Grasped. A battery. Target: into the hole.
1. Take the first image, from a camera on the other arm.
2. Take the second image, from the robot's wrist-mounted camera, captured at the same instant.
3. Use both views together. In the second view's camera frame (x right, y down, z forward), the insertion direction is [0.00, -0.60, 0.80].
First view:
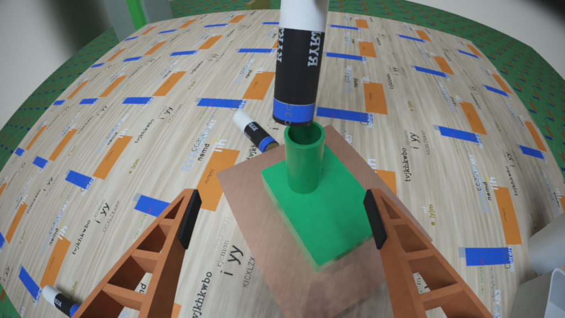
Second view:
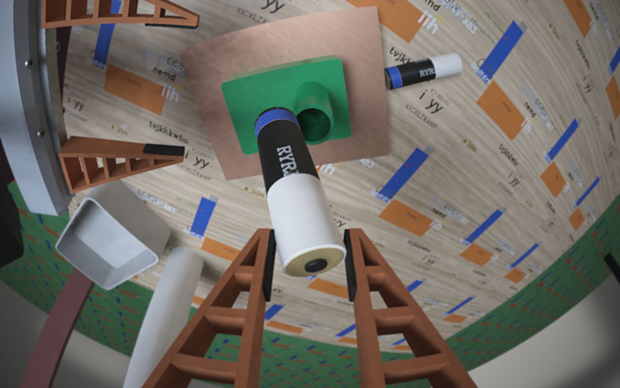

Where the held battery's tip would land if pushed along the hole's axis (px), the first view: x=293, y=157
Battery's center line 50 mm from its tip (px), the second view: x=302, y=219
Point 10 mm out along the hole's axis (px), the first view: x=304, y=119
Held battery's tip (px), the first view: x=292, y=118
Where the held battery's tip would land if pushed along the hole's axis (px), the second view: x=281, y=104

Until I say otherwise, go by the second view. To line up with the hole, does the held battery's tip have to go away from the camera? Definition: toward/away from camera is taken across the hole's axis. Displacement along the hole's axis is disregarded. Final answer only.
Yes

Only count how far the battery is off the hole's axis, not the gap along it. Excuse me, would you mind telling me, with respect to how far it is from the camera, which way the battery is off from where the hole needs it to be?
Too near the camera
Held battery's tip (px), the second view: x=275, y=124
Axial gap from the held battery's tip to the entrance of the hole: 27.6 mm

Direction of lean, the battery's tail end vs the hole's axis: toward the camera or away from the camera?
Away

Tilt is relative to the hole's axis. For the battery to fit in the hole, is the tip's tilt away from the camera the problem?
No

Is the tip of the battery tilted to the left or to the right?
The tip is tilted to the left.

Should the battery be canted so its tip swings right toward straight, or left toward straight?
Right
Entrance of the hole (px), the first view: x=304, y=132
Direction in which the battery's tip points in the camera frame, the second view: [-0.25, -0.74, 0.62]
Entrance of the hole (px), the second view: x=312, y=125

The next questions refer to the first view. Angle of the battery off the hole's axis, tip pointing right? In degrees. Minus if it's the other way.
-7

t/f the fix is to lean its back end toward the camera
true

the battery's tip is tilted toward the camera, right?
yes
